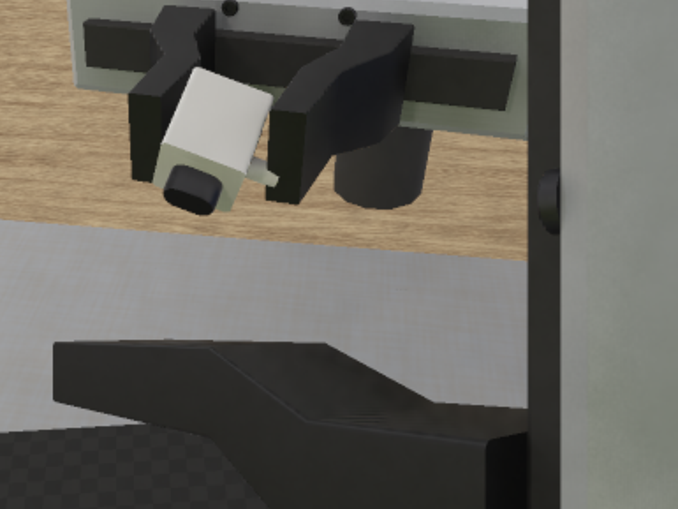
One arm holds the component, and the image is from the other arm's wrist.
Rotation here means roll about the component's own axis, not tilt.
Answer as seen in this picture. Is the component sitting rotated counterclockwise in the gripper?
No
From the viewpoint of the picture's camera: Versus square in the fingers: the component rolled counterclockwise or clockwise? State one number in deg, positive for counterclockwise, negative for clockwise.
-19.4
